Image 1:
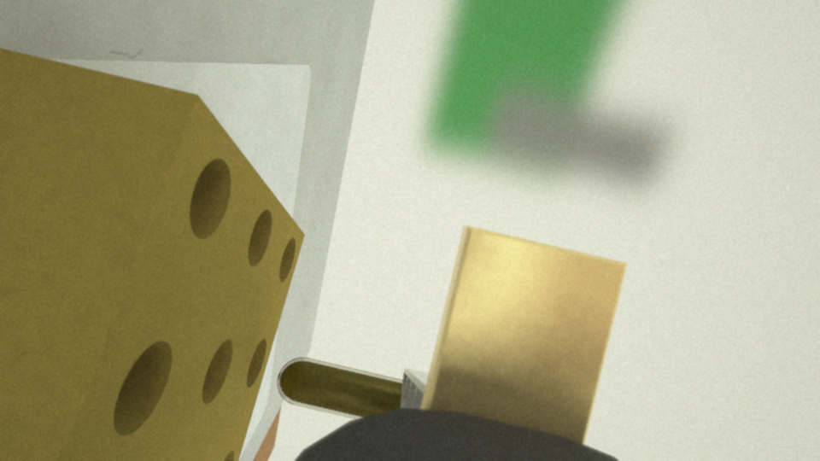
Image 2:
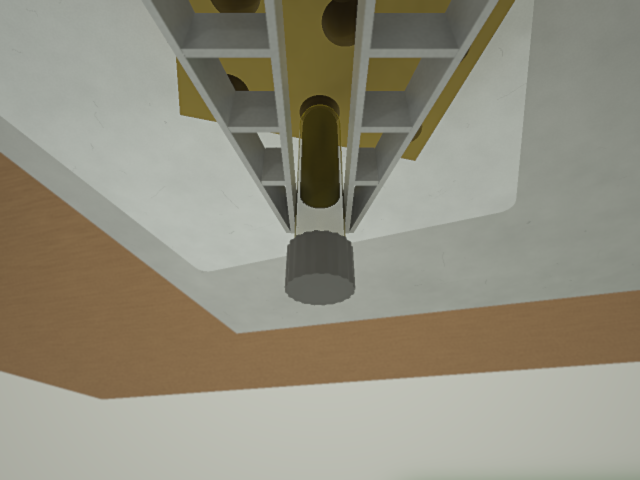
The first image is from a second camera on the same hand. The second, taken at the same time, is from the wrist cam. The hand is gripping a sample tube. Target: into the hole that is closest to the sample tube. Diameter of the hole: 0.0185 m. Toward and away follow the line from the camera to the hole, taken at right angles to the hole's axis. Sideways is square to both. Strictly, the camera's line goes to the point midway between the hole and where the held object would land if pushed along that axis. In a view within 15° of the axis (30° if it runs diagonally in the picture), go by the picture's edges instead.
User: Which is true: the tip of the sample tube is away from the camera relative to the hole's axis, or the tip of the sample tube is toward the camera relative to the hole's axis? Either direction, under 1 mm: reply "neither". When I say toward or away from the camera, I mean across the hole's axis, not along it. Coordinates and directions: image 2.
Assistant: Toward

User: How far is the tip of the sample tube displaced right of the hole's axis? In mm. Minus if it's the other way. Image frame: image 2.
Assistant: 0.1

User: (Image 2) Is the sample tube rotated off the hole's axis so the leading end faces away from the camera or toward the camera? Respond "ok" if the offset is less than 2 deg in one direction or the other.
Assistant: ok

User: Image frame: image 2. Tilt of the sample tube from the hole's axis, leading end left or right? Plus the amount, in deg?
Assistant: 0 deg

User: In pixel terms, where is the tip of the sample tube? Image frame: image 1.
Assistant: [279, 375]

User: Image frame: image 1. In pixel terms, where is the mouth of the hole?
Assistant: [257, 362]

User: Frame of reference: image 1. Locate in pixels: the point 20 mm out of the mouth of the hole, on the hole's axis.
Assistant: [308, 374]

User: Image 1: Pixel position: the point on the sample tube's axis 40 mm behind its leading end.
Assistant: [385, 400]

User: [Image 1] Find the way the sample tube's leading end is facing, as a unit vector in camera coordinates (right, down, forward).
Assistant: [-0.97, -0.23, -0.01]

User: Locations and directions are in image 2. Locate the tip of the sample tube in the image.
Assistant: [319, 113]

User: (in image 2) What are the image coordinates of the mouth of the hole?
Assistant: [319, 112]

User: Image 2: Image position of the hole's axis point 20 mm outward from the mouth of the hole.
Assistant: [319, 142]

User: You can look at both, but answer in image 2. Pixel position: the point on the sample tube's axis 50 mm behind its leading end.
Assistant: [319, 204]

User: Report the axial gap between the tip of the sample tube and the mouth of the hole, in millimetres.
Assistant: 10.9 mm

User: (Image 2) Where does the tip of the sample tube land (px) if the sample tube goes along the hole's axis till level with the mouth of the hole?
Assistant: [319, 97]

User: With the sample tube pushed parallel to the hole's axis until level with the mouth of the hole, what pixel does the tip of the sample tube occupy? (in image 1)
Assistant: [249, 369]
